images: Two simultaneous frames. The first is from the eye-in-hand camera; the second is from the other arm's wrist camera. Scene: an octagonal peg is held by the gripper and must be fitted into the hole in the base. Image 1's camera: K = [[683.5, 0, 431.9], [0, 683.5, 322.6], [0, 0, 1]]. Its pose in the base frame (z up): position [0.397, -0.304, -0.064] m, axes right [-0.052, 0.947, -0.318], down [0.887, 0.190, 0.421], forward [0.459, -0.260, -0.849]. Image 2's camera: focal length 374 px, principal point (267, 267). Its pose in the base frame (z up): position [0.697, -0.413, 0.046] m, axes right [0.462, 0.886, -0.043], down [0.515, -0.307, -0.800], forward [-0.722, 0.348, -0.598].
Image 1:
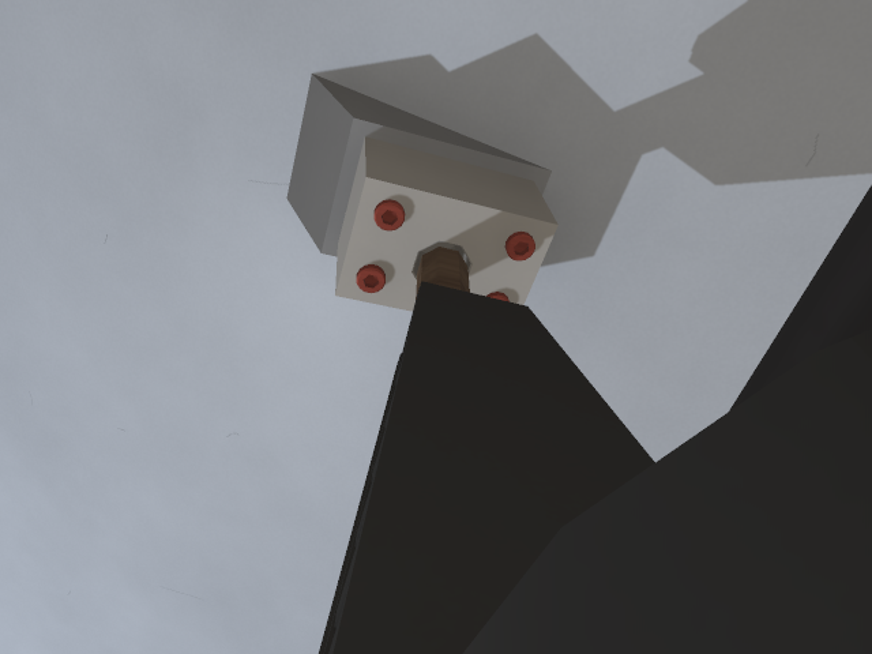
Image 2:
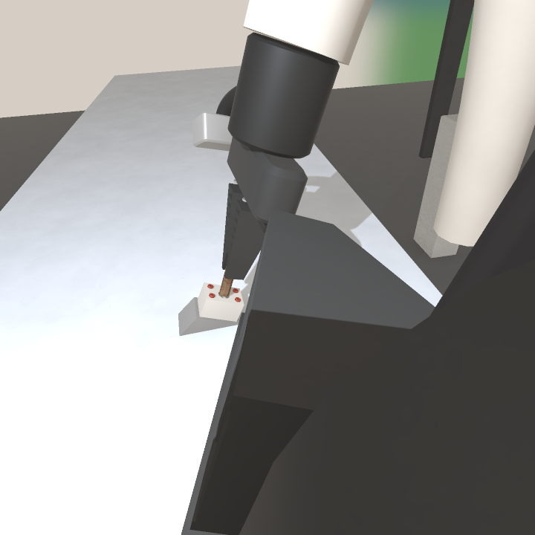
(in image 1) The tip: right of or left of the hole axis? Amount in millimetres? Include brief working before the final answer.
Tip at (442, 268), hole at (442, 268)
Gap along the axis ≈ 0.6 mm
Pushed straight in, it lands at (442, 266)
Its miss has a component of 0.4 px right
Scale that way ≈ 5.42 px/mm
Offset = 0.4 / 5.42 = 0.1 mm
Answer: Right, 0.1 mm
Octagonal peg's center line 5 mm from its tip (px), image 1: (442, 280)
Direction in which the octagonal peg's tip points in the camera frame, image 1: [0.01, -0.52, 0.85]
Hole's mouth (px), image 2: (224, 294)
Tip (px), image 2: (224, 293)
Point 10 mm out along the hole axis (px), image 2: (227, 286)
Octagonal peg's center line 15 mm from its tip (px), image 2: (227, 280)
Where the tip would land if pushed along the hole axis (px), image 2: (223, 294)
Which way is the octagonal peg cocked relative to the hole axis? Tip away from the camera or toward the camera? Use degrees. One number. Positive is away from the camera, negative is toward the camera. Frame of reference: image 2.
2
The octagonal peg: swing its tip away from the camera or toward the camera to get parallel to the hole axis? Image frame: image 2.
Toward
